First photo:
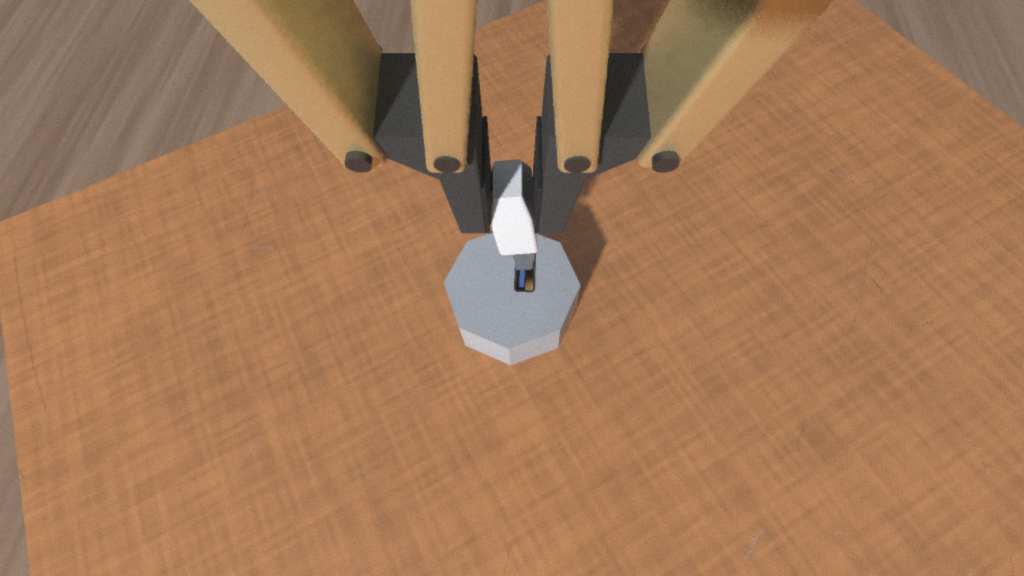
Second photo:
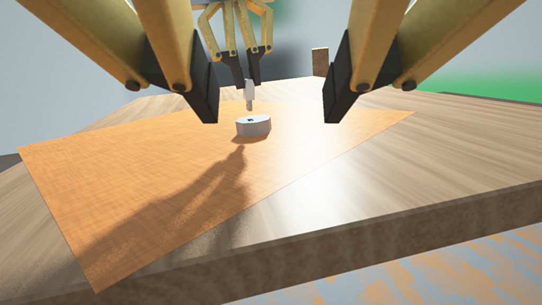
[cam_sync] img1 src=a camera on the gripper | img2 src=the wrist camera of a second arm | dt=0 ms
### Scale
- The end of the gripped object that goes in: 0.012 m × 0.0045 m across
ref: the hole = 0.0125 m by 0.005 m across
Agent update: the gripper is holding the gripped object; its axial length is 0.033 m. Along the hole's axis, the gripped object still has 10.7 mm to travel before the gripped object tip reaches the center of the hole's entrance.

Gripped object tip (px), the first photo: (524, 251)
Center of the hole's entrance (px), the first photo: (525, 271)
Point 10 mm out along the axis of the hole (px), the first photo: (524, 254)
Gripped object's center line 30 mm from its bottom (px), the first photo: (509, 186)
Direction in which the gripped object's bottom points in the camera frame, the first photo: [0.14, 0.44, 0.89]
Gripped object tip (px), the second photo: (249, 110)
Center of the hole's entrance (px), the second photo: (250, 119)
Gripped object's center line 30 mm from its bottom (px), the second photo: (248, 82)
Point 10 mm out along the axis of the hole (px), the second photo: (249, 111)
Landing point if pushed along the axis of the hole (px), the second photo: (250, 120)
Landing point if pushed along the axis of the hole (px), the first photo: (525, 269)
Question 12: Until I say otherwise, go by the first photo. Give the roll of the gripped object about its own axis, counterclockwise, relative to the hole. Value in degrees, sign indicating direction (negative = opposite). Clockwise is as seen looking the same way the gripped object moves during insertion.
2
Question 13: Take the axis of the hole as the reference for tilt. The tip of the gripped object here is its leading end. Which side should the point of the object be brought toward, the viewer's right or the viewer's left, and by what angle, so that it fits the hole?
The viewer's left, 6°
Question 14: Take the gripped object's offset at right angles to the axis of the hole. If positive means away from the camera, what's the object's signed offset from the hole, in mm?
+1 mm
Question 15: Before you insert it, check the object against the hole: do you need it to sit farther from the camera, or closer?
Closer
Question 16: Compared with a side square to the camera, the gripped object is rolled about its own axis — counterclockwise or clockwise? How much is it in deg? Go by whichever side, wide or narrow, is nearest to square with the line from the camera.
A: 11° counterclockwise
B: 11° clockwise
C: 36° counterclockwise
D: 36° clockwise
B
